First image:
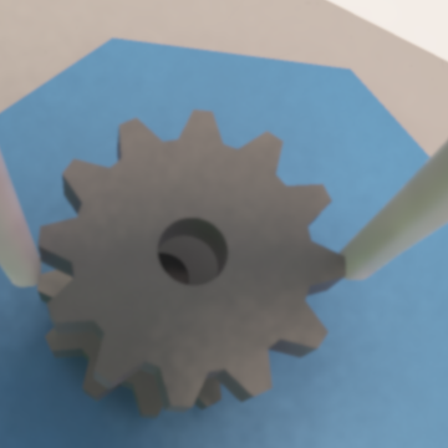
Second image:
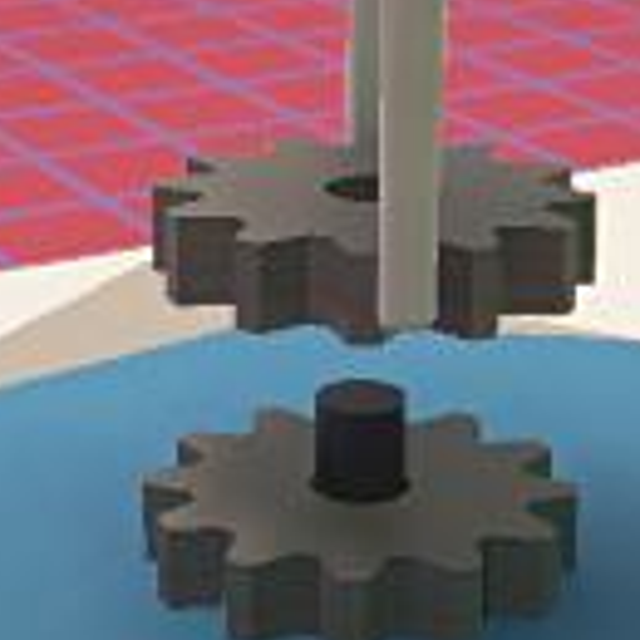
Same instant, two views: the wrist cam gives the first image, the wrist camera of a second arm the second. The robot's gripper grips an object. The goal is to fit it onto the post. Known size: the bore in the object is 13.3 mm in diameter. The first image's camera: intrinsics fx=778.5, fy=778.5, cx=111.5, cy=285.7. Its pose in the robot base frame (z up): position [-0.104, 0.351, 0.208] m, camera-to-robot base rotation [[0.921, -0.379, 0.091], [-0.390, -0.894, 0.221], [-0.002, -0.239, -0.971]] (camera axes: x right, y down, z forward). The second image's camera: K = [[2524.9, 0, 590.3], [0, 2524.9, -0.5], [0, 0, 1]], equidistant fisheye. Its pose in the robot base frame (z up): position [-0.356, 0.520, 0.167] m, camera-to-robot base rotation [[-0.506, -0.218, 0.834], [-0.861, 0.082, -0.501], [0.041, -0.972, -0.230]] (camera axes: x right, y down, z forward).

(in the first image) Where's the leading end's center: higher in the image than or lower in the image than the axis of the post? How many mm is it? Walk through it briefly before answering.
Leading end at (185, 267), post at (162, 278)
Gap along the axis ≈ 15.8 mm
Pushed straight on, it lands at (178, 286)
Its miss has a component of 7.3 px down in the image
Scale that way ≈ 4.36 px/mm
Offset = 7.3 / 4.36 = 1.7 mm
=> Lower, 1.7 mm
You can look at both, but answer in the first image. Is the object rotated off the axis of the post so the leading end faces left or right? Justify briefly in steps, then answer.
Leading end at (185, 267)
10 mm back along its center line: (191, 253)
If it were straight, that would be at (189, 253)
The difference has a component of 1.9 px right
At about 5.27 px/mm, that's 1.9 / 5.27 = 0.4 mm
Its top leans asin(0.4 / 10) = 2° that way, so its leading end points left
=> Left
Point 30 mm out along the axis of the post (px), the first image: (172, 238)
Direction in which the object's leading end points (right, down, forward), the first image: [-0.03, 0.24, 0.97]
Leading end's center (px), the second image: (374, 274)
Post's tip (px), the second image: (361, 396)
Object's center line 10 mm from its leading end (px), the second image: (375, 201)
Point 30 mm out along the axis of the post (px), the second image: (364, 179)
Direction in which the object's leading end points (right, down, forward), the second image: [-0.04, 0.98, 0.19]
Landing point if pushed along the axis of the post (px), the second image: (372, 385)
